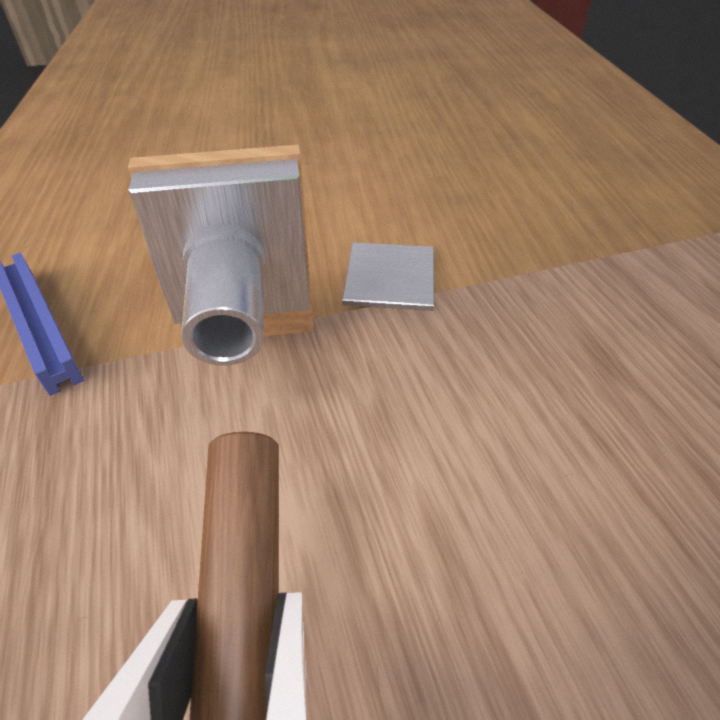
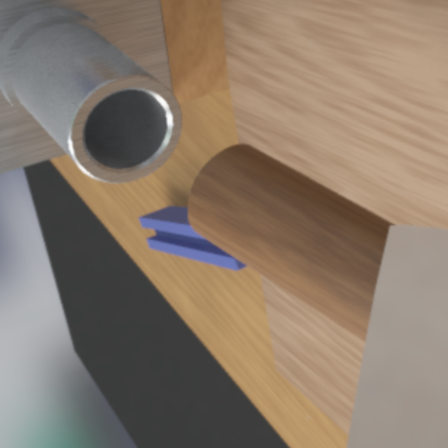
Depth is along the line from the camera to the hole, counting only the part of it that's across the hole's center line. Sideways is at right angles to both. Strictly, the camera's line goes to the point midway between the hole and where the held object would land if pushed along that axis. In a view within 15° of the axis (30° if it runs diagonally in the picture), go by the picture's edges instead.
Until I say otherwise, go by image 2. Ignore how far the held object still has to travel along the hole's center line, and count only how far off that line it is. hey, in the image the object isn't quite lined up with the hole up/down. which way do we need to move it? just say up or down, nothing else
down
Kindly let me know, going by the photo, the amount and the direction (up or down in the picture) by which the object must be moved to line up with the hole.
Down, 4.3 mm
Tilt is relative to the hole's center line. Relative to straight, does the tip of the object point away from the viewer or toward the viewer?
toward
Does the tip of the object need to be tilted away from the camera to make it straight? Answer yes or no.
yes
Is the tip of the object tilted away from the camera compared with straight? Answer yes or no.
no
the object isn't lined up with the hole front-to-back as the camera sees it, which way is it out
forward, toward the camera
